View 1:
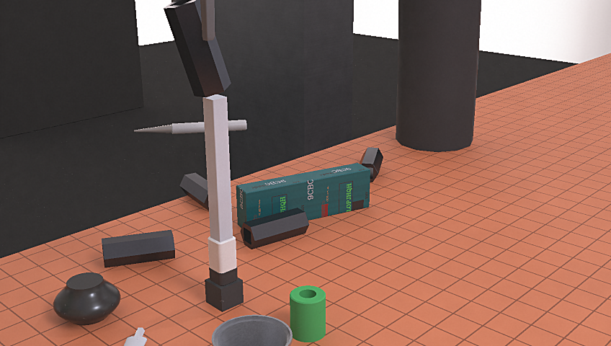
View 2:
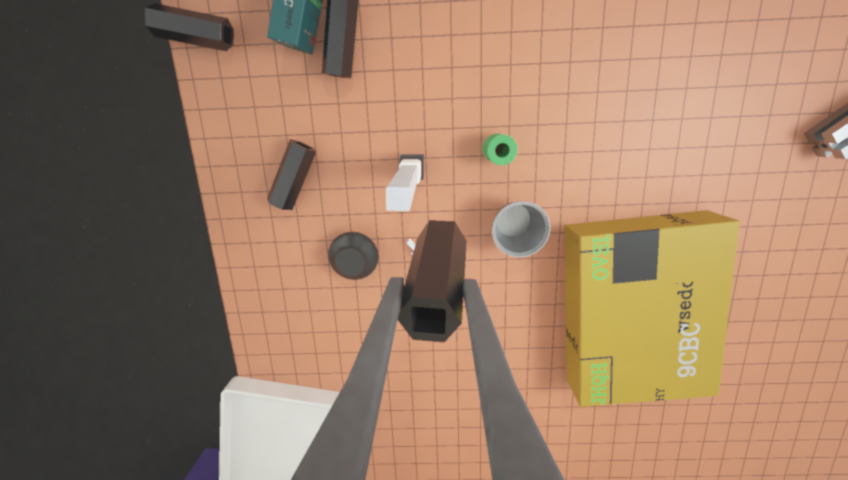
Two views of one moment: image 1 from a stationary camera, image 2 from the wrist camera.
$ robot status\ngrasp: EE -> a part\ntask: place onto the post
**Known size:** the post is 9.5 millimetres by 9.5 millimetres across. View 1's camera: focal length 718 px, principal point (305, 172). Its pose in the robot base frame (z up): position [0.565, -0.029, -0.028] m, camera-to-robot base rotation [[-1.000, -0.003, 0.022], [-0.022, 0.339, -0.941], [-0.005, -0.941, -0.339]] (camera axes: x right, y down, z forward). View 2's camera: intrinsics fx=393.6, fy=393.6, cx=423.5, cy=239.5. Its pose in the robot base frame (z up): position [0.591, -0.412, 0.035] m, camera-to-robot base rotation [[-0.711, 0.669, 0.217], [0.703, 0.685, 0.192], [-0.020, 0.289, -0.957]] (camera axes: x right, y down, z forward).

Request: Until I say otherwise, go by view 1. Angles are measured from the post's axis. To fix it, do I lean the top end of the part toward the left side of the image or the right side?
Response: Right side
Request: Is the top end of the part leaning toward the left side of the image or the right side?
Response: Left side
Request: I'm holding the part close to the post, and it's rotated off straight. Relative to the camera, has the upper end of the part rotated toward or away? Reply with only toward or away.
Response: toward
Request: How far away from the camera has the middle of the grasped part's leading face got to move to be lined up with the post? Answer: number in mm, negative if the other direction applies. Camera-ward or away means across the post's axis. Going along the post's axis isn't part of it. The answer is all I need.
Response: 22.2
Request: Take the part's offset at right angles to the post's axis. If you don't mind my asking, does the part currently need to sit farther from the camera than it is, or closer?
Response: farther
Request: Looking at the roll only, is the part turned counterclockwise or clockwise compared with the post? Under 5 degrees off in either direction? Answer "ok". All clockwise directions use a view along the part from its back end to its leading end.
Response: ok
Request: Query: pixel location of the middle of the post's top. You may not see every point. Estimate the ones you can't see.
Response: (214, 97)
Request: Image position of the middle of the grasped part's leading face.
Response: (212, 90)
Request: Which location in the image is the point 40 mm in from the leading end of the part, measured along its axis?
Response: (186, 12)
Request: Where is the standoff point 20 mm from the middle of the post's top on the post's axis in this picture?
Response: (213, 59)
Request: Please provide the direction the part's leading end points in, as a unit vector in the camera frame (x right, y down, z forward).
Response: [0.26, 0.87, 0.42]
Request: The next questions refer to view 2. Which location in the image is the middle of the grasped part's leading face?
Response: (441, 239)
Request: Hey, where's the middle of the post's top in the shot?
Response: (398, 199)
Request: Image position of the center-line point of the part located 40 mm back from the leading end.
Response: (430, 308)
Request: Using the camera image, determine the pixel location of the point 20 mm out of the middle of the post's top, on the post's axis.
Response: (393, 209)
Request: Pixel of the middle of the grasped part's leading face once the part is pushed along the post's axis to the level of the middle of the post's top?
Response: (441, 232)
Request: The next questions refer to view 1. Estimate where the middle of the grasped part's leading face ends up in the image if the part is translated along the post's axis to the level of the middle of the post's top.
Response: (213, 107)
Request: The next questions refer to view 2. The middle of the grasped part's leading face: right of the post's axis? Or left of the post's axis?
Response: Right
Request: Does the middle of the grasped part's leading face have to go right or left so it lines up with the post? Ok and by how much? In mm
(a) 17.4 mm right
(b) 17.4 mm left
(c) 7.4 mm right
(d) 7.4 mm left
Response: b
